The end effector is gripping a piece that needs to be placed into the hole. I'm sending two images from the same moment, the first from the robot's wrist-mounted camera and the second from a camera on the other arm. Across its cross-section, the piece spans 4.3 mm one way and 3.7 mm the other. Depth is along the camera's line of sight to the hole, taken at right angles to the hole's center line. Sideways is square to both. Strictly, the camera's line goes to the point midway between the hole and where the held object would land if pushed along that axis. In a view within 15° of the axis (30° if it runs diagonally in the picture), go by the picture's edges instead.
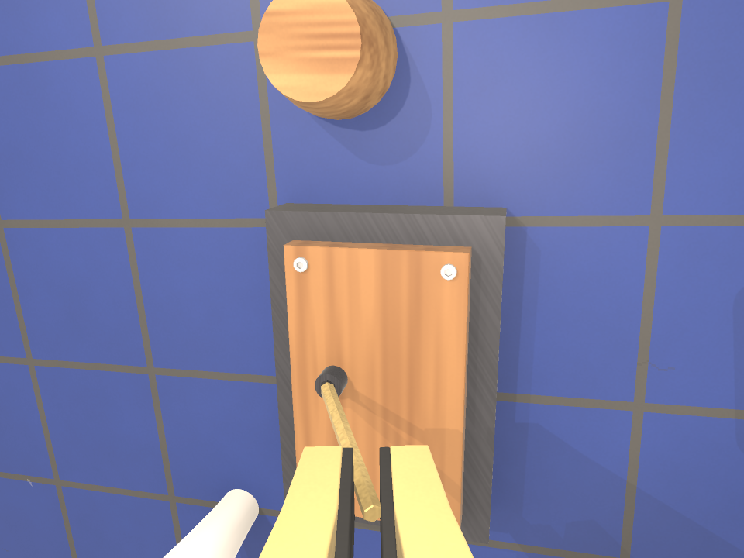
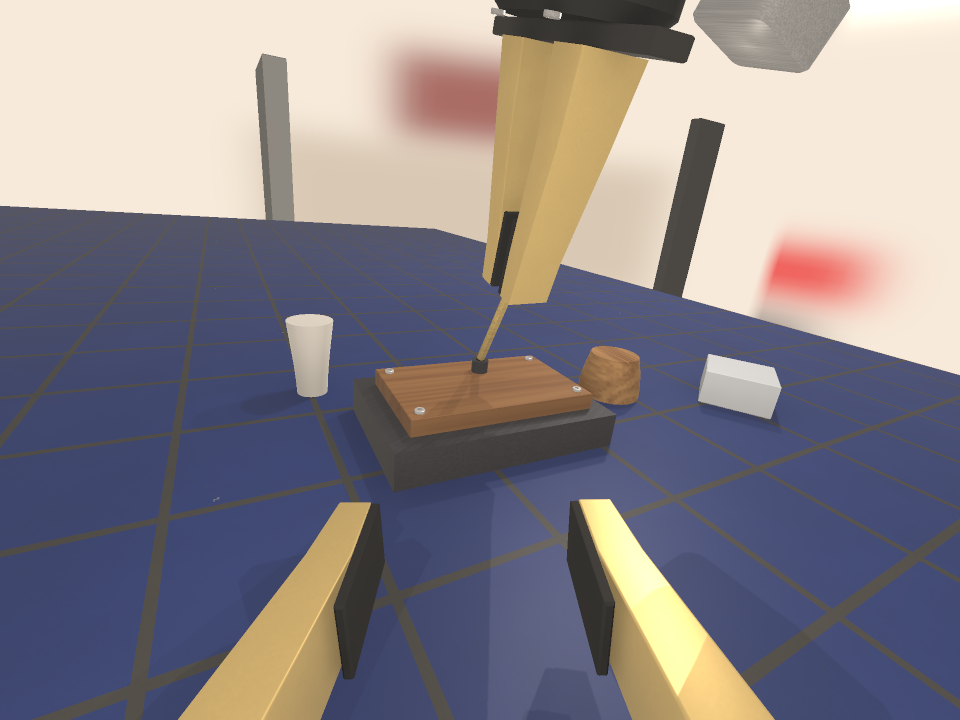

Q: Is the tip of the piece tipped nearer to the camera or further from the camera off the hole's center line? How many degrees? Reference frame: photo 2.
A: 26° further
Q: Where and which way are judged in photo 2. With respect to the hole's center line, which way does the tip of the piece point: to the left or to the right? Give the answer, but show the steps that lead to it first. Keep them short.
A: Tip at [480, 357]
30 mm back along its center line: [499, 315]
If it were straight, that would be at [486, 299]
The difference has a component of 13.7 px to the right
At about 2.12 px/mm, that's 13.7 / 2.12 = 6.5 mm
Its back end leans asin(6.5 / 30) = 13° that way, so its tip points to the left
So: Left
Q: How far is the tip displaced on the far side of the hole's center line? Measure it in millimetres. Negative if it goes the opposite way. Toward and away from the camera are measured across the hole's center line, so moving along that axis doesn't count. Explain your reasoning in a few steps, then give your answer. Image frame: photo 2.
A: Photo 2: tip at [480, 357], hole at [480, 359]
Photo 1: tip at [327, 388], hole at [328, 387]
Let g be the gap along the axis, d the offset away from photo 2's camera, and s the offset to the right in photo 2
s ≈ 0.1 mm
In photo 2 it looks 0.9 mm out along the axis: 0.94 g + 0.35 d = 0.9
In photo 1 it looks -0.1 mm across the axis (right is positive): -1.0 d - 0.09 s = -0.1
Solving: g = 0.9 mm, d = 0.1 mm
So: 0.1
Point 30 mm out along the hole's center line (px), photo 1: [289, 442]
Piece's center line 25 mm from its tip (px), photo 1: [343, 433]
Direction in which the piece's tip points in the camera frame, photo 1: [-0.25, -0.27, 0.93]
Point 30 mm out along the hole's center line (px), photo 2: [486, 301]
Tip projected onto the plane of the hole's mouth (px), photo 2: [480, 359]
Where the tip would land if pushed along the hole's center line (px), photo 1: [328, 386]
